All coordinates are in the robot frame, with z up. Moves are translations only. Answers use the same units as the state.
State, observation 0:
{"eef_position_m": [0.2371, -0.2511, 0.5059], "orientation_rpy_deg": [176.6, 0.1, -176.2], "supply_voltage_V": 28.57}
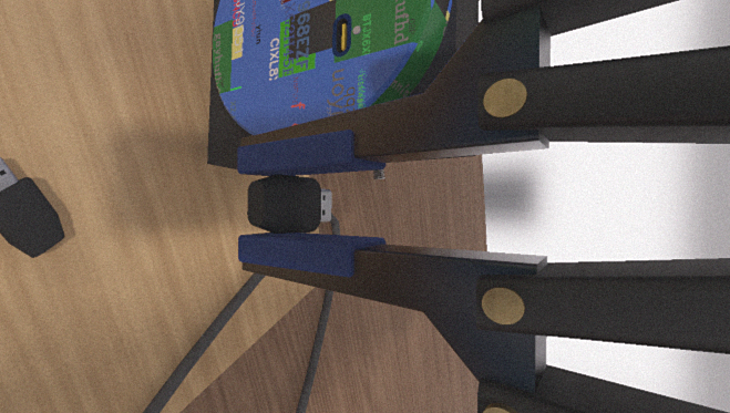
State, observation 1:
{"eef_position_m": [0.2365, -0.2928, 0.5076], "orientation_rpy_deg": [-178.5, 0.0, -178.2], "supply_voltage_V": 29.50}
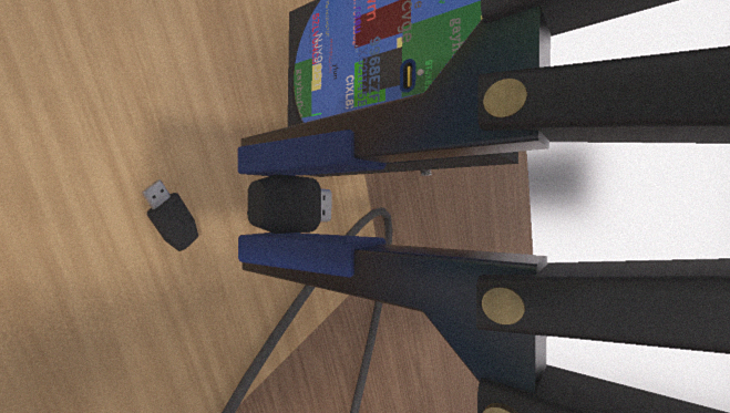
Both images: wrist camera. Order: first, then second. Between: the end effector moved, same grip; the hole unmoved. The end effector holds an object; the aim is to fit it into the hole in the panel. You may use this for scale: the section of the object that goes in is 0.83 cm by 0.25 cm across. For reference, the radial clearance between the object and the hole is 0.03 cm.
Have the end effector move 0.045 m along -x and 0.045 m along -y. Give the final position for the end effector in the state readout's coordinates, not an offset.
[0.1915, -0.3378, 0.5076]

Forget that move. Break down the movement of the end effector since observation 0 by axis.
[-0.0006, -0.0417, 0.0017]
